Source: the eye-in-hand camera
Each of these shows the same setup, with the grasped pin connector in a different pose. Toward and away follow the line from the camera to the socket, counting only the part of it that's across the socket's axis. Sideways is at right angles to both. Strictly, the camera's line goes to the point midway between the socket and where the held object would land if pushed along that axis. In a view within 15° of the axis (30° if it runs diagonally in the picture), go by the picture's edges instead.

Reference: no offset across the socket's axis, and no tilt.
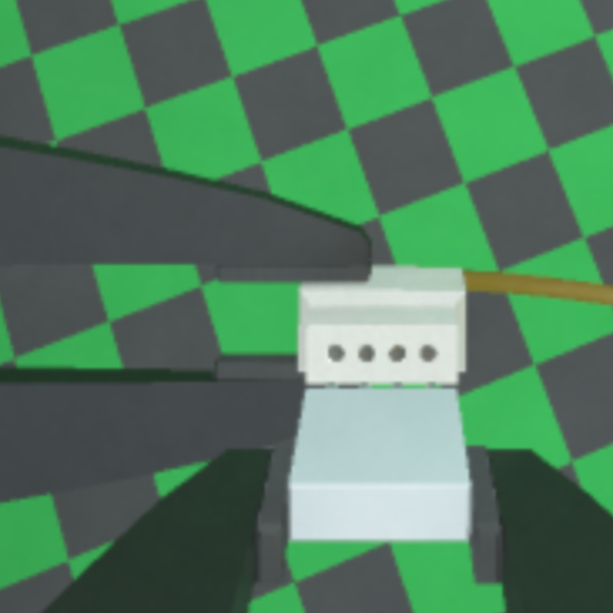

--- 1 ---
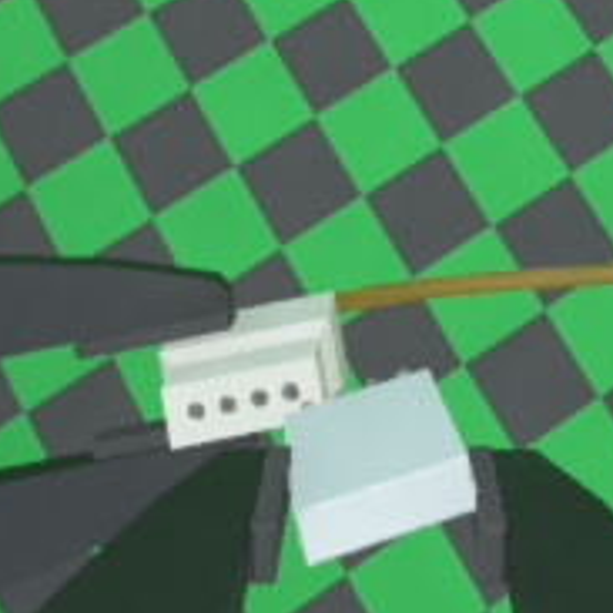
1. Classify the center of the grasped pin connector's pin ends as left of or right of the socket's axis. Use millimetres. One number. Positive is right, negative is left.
+11.6
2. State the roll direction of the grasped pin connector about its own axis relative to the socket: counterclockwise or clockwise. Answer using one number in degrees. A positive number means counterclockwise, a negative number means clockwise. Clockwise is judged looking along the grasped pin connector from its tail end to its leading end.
+4
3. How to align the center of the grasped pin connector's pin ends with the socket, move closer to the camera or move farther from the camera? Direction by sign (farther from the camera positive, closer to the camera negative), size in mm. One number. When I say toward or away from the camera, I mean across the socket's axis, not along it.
+5.6
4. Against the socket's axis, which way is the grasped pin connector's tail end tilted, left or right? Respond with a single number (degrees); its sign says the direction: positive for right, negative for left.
+6
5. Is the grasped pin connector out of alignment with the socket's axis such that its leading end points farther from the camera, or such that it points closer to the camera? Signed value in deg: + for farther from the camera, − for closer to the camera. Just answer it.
+2
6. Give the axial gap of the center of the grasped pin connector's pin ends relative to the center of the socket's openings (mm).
7.4 mm

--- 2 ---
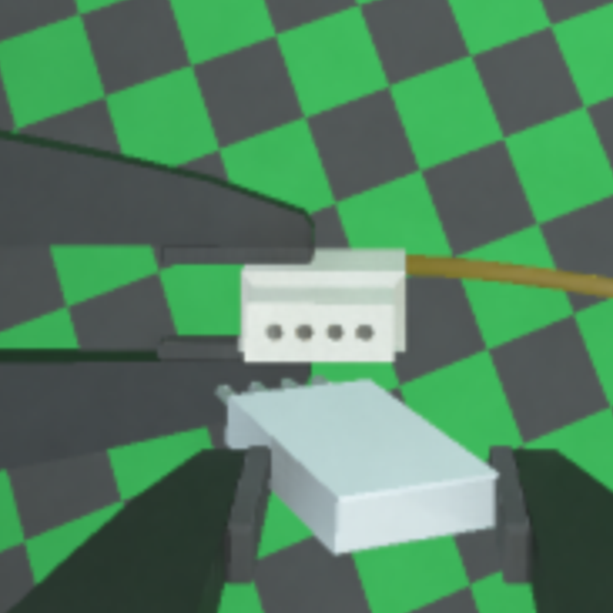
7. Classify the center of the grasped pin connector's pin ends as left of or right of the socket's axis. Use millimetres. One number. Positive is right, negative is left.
-3.9
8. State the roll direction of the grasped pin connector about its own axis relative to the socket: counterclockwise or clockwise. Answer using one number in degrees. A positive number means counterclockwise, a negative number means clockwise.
-2
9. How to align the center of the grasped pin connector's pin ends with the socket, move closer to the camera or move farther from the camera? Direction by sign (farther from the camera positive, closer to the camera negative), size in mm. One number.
-1.5
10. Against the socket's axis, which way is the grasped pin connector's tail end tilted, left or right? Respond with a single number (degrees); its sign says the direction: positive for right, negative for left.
+26
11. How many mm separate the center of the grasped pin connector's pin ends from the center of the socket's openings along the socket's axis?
Unclear when looking along the axis: about 7 to 26 mm. A look from the side would settle it.

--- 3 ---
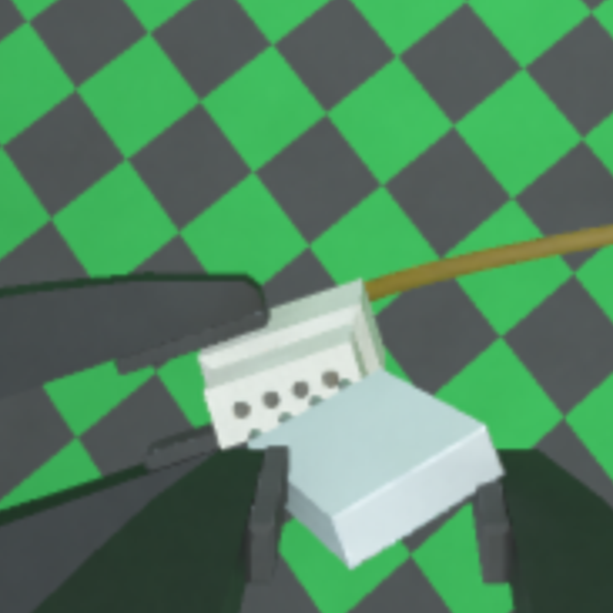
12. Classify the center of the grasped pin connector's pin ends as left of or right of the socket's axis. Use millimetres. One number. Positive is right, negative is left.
+1.8
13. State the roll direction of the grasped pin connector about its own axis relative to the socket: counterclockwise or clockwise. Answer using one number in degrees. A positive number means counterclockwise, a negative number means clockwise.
+4
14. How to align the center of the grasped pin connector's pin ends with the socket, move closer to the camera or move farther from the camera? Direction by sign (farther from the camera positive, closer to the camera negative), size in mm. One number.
+2.5
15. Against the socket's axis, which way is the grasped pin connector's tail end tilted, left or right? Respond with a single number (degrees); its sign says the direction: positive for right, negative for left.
+19
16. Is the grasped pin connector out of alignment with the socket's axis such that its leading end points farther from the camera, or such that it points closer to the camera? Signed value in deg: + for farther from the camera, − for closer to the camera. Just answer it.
+9
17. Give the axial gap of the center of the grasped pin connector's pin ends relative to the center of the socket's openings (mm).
12.0 mm

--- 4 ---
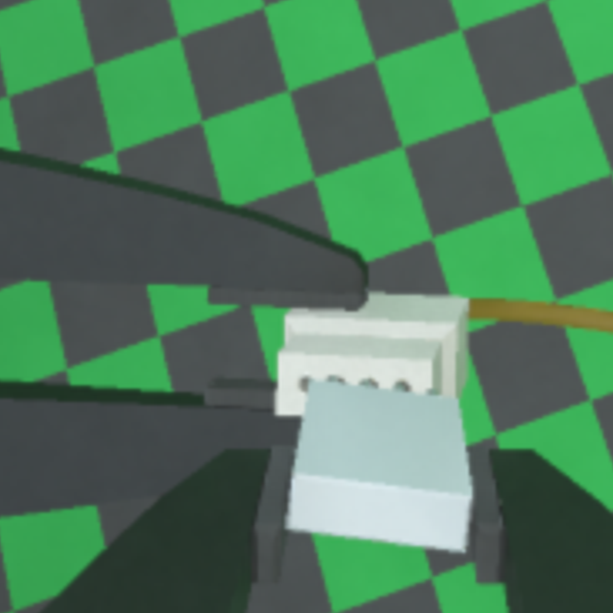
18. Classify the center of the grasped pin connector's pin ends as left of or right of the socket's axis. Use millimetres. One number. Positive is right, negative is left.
+2.5
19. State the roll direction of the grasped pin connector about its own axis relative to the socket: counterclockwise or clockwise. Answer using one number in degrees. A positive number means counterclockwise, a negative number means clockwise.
-7
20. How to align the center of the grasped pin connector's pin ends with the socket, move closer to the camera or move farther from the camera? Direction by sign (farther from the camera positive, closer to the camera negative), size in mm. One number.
+3.2
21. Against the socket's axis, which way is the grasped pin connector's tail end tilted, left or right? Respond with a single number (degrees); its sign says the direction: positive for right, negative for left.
+8
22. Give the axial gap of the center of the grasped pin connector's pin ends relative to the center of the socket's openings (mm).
4.7 mm

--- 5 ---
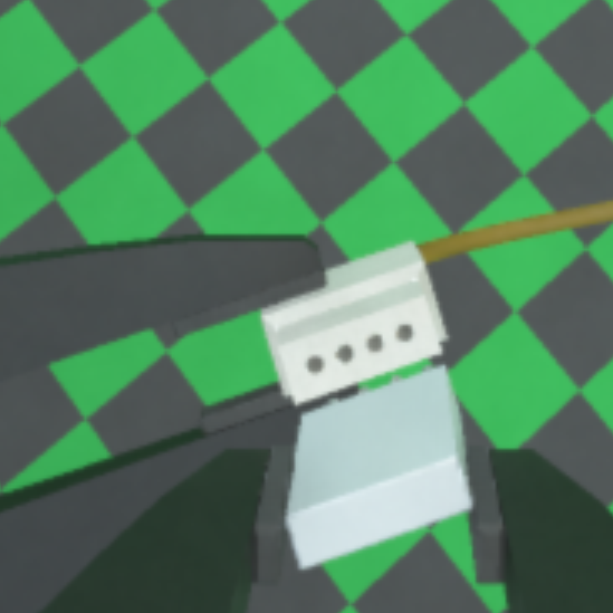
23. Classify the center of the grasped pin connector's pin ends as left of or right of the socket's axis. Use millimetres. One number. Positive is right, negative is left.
+1.6
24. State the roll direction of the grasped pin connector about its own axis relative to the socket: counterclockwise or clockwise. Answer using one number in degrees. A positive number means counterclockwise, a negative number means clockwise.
+1
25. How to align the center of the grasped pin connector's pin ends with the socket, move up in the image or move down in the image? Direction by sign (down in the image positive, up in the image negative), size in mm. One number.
-1.7
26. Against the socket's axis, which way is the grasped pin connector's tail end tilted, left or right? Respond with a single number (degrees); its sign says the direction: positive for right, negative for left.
-5
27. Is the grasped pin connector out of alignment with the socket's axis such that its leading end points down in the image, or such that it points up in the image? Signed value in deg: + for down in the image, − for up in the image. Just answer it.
-1
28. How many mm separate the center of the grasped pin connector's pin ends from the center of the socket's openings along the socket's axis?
Unclear when looking along the axis: about 0 to 17 mm. A look from the side would settle it.
